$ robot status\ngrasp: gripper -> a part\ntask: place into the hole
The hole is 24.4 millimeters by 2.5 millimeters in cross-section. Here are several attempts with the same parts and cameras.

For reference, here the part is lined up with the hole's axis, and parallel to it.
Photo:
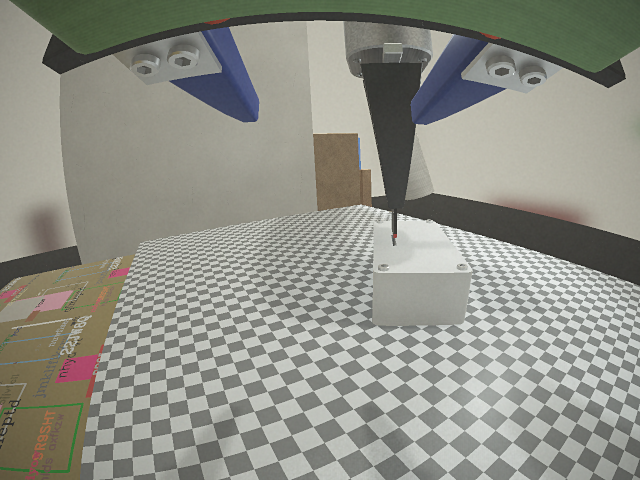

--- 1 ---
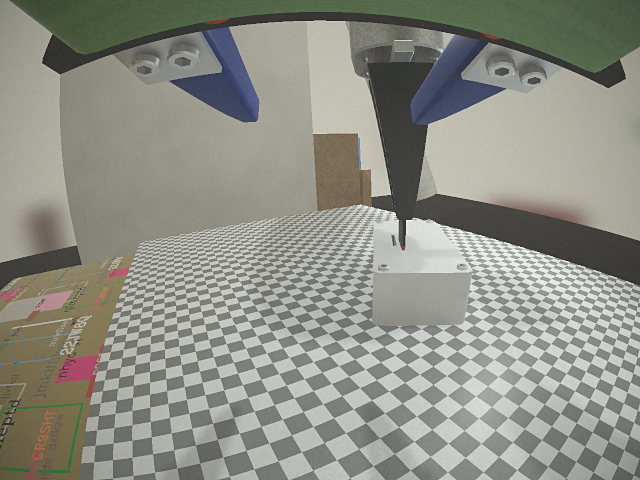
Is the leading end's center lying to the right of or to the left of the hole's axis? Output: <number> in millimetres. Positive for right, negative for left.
5.2
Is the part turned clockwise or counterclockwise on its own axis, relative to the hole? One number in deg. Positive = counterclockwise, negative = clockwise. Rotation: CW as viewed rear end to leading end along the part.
0.6
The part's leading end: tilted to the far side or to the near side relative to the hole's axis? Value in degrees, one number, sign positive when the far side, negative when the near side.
-0.5
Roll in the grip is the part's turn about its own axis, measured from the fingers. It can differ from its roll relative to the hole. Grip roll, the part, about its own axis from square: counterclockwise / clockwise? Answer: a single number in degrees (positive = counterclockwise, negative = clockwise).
0.6
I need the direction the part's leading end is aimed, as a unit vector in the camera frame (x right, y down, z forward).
[0.05, 0.96, 0.28]
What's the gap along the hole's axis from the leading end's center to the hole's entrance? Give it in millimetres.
1.3 mm

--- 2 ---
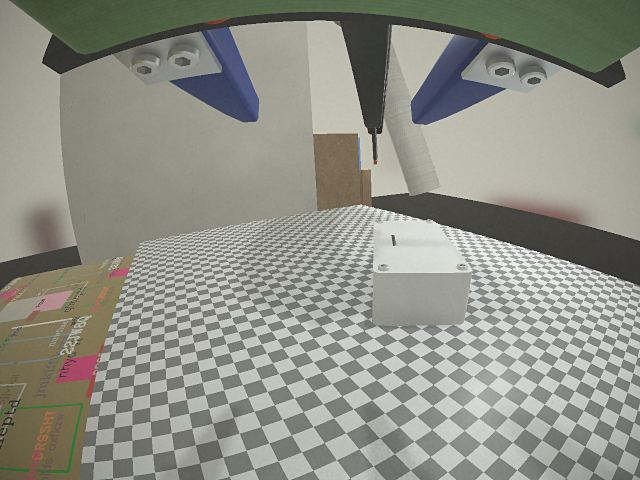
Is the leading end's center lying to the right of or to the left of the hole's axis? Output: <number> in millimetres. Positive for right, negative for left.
-11.5
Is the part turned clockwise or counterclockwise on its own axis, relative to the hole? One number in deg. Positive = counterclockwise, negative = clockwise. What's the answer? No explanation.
-2.8
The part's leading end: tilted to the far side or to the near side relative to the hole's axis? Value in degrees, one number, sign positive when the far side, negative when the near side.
8.1
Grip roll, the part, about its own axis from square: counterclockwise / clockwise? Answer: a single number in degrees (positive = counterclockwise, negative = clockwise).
-0.1
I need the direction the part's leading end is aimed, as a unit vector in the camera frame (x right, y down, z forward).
[0.10, 0.90, 0.41]
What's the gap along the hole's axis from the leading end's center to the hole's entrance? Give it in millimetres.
53.6 mm

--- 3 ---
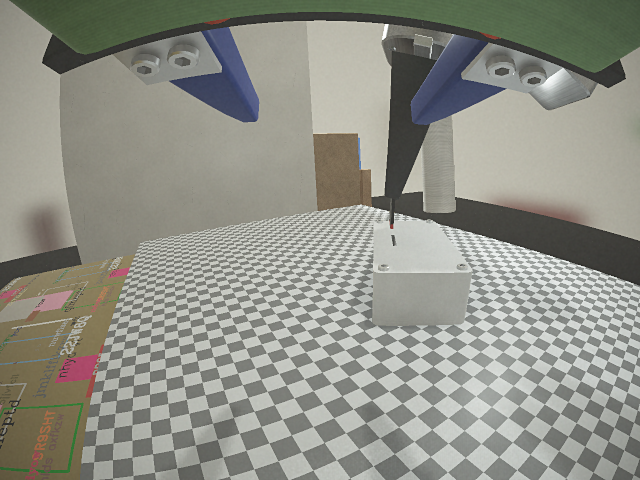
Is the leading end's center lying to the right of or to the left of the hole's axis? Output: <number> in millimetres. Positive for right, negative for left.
-2.0
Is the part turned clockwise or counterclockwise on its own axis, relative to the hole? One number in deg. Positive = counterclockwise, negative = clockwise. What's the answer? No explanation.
-1.4
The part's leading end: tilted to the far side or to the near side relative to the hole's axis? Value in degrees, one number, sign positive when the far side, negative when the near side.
-1.1
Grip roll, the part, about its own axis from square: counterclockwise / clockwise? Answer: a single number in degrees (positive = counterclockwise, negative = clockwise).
6.6
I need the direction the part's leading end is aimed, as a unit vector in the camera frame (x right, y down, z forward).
[-0.01, 0.96, 0.29]
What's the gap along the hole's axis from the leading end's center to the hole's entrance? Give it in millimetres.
11.0 mm
